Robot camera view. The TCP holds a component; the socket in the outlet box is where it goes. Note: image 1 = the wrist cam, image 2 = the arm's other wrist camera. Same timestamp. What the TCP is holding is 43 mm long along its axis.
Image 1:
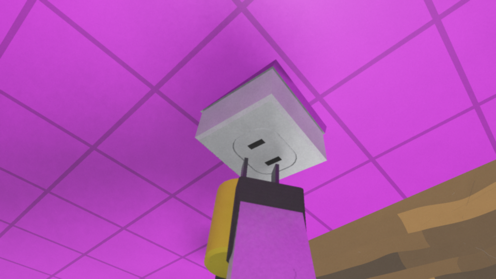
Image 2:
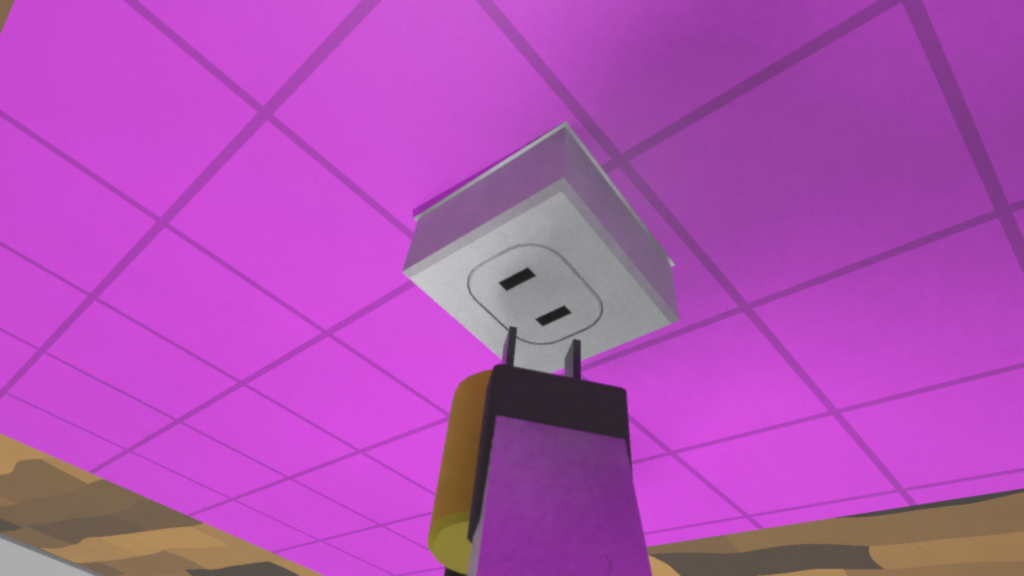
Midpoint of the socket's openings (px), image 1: (264, 152)
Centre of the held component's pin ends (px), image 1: (260, 165)
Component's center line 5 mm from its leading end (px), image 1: (259, 174)
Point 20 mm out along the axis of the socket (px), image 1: (263, 190)
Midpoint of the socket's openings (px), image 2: (535, 298)
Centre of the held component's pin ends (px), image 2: (541, 341)
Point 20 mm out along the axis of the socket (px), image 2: (530, 374)
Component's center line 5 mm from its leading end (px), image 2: (540, 361)
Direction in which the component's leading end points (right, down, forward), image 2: [0.07, -0.69, 0.72]
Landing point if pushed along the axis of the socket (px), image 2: (543, 307)
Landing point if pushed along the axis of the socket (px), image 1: (261, 148)
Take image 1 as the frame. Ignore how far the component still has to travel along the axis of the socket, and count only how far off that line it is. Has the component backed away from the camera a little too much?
No
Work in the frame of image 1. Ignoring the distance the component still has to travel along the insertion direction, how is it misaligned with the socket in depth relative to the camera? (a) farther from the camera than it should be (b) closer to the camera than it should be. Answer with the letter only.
b
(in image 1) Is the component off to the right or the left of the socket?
It's off to the left.
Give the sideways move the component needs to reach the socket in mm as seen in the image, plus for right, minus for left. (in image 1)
+1.7 mm
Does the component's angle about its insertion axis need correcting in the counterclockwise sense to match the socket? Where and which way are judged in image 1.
No.
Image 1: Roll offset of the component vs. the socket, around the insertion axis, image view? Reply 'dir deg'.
ccw 40
